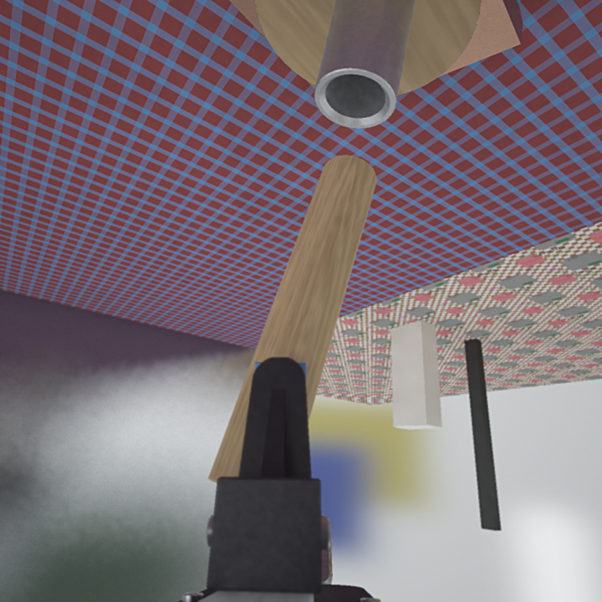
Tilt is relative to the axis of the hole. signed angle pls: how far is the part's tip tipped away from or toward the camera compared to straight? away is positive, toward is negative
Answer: +14°
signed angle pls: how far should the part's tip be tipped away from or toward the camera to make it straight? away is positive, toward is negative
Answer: -14°
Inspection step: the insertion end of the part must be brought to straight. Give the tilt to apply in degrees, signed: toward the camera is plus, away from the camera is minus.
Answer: 14°
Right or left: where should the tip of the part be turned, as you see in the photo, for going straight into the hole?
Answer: left
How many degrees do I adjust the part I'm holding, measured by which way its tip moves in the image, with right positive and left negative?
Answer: -5°
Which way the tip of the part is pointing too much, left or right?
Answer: It points too much to the right.
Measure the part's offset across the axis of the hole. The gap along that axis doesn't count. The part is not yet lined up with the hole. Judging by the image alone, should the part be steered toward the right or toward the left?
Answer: Toward the left
